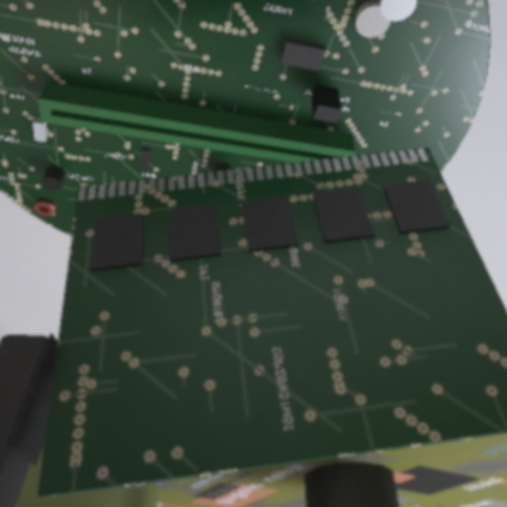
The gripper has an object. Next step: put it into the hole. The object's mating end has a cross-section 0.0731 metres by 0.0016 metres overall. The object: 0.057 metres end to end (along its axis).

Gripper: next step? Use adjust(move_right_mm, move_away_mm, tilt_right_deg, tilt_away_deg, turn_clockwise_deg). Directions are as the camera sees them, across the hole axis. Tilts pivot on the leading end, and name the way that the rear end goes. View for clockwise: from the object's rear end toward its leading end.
adjust(-12.2, 11.2, -7, -1, 15)
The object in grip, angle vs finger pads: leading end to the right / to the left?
left
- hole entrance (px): (203, 137)
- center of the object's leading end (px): (256, 168)
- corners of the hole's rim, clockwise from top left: (54, 109), (340, 156), (338, 162), (55, 116)
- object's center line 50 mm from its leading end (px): (296, 410)
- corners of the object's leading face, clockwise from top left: (85, 185), (421, 147), (420, 152), (87, 190)
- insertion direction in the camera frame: [0.00, -0.74, 0.67]
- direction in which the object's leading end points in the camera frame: [-0.12, -0.75, 0.65]
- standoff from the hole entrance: 21.9 mm
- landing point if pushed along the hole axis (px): (255, 103)
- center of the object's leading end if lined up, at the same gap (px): (197, 202)
